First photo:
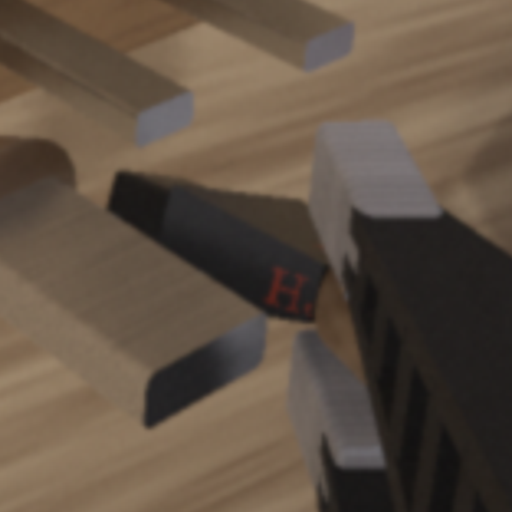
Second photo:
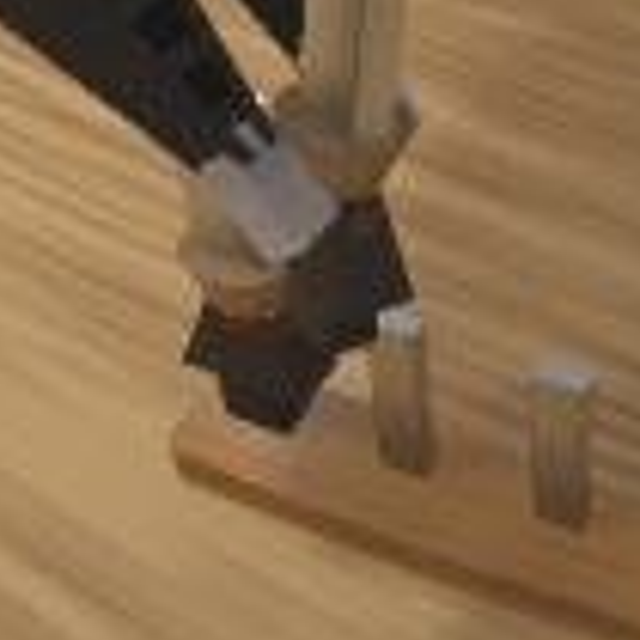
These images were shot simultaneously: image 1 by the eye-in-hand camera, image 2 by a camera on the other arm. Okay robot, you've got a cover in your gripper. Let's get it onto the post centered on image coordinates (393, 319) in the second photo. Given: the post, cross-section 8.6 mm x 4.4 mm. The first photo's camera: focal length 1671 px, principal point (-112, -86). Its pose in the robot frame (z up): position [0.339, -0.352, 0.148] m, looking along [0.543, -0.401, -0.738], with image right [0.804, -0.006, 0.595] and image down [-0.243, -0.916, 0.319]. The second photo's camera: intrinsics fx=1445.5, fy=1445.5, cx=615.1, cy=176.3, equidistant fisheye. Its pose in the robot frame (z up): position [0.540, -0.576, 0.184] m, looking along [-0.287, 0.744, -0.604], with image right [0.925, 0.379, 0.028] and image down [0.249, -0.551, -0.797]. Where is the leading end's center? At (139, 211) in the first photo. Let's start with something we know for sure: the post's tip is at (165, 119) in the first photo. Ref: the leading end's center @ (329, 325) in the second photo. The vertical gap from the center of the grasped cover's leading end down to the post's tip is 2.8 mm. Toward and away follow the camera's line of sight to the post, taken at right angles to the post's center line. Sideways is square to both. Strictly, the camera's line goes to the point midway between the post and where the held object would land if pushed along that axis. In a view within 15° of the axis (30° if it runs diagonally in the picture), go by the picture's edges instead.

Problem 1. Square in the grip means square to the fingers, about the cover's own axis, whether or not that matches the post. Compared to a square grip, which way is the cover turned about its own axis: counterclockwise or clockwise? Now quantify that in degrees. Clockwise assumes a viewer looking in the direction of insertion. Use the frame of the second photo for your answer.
Clockwise, 27°
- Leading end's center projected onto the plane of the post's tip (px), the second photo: (331, 340)
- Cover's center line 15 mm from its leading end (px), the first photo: (256, 258)
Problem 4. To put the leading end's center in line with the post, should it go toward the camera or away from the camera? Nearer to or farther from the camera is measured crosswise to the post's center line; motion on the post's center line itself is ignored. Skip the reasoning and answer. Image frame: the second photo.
Away
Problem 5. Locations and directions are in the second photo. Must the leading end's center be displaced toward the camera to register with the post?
No
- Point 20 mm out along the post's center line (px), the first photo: (310, 202)
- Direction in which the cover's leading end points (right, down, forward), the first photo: [-0.67, -0.19, 0.72]
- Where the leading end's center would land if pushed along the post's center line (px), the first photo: (121, 199)
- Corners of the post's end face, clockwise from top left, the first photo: (137, 113), (194, 89), (192, 124), (135, 149)
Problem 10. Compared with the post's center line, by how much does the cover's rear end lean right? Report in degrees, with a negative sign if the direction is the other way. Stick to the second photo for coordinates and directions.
9
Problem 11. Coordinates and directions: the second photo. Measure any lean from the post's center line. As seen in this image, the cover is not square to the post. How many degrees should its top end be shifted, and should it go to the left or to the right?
9 degrees, to the left
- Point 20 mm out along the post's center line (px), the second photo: (383, 212)
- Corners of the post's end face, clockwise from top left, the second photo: (375, 301), (426, 318), (412, 337), (360, 320)
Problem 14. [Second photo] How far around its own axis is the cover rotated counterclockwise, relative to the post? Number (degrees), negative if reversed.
-27
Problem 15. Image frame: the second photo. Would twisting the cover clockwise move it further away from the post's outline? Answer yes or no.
Yes
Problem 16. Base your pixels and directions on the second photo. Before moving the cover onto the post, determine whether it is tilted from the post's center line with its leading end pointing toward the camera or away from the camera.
Toward
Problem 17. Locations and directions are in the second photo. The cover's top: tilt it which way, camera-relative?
Toward the camera.
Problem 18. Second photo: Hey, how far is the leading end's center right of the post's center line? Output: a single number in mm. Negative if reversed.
-9
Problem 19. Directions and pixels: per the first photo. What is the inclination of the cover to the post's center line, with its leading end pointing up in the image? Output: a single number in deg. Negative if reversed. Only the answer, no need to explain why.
-9
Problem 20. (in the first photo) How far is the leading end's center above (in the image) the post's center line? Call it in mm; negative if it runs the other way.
-10
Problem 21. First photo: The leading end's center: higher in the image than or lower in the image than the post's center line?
Lower
